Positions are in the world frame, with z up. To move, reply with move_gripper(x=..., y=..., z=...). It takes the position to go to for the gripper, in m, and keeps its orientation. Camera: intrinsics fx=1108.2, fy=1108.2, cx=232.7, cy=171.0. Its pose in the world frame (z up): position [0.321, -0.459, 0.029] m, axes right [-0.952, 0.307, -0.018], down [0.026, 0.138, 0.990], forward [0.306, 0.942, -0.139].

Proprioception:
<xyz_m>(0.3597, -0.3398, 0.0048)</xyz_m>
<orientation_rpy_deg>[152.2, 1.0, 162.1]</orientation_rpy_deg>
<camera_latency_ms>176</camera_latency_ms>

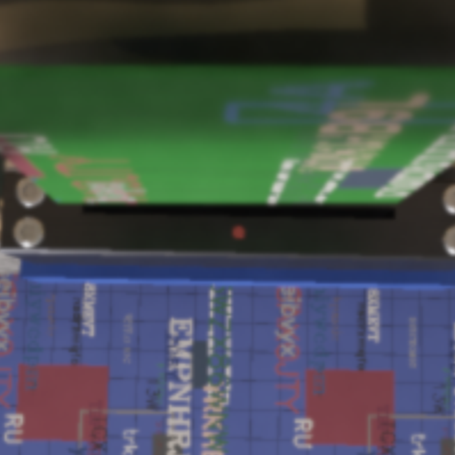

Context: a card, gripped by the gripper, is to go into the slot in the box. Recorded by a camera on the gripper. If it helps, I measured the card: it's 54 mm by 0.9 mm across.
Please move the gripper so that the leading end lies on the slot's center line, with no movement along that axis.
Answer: move_gripper(x=0.3578, y=-0.3392, z=0.0046)
